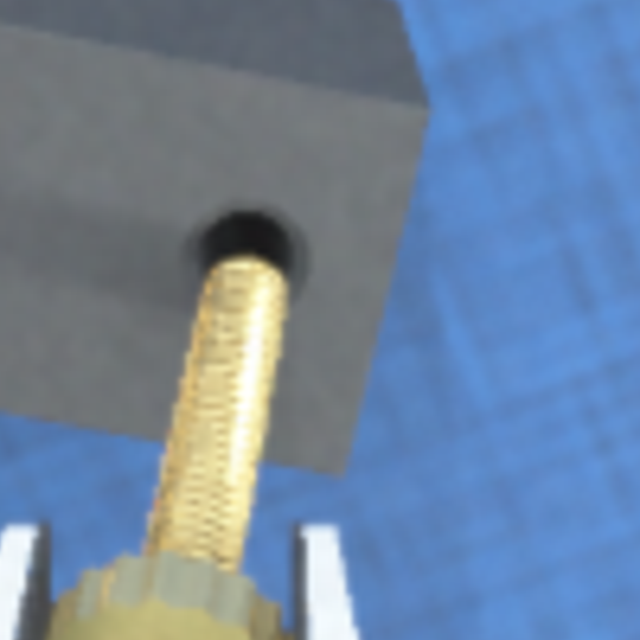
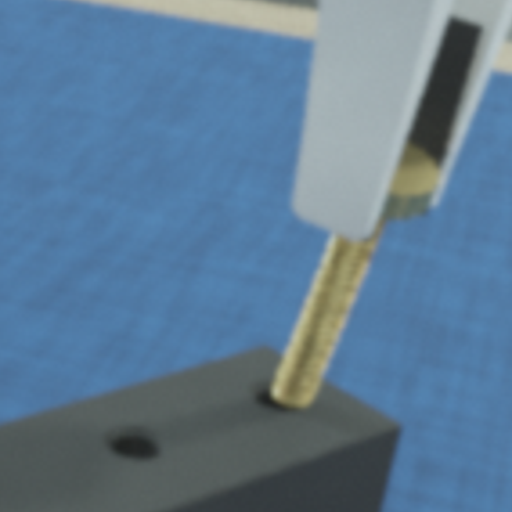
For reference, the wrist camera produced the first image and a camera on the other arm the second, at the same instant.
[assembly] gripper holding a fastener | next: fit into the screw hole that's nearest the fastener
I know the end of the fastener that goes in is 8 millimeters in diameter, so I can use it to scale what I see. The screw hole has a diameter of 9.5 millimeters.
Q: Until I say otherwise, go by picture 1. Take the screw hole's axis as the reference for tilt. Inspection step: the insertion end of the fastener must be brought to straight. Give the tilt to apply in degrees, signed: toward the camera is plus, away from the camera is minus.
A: -13°
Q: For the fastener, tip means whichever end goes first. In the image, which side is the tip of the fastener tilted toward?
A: Right
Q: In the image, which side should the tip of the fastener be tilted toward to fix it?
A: Left
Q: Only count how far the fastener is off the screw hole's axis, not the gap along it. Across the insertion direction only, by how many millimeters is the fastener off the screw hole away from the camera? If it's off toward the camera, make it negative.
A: +2.6 mm
